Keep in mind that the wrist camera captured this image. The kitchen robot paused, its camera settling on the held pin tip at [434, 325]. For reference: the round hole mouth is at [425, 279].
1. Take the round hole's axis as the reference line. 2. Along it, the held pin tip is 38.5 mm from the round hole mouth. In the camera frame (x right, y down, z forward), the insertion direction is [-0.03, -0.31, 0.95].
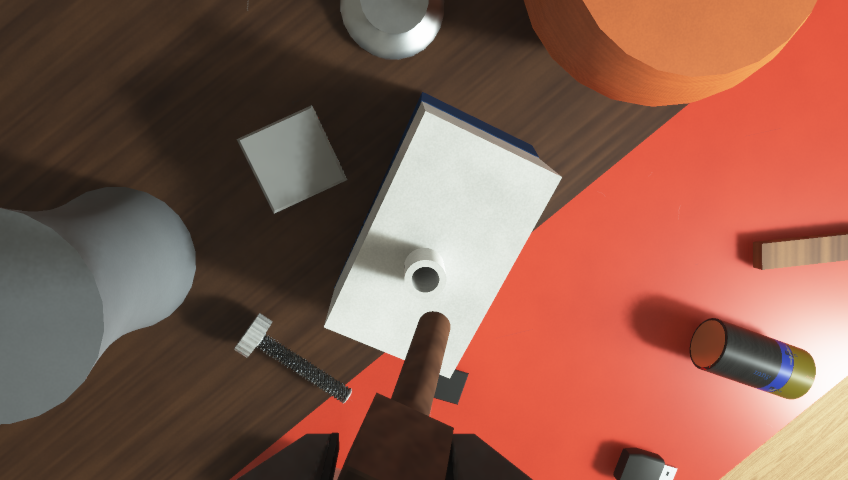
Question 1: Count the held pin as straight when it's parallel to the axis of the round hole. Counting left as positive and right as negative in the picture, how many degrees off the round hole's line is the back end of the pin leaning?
11°
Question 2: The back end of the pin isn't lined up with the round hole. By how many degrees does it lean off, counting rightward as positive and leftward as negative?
-11°
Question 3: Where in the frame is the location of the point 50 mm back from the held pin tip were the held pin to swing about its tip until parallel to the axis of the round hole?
[445, 427]
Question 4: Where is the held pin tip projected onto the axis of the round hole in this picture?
[430, 327]
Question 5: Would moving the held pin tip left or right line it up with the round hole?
Left
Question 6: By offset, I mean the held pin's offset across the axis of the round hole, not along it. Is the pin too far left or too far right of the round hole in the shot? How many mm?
Right, 1.3 mm
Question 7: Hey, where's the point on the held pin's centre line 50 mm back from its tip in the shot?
[402, 431]
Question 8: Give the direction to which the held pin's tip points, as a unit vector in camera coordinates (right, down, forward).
[0.17, -0.34, 0.93]
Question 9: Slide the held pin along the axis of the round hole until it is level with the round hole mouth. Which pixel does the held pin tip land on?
[428, 278]
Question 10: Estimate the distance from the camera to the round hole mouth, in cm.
21.5 cm
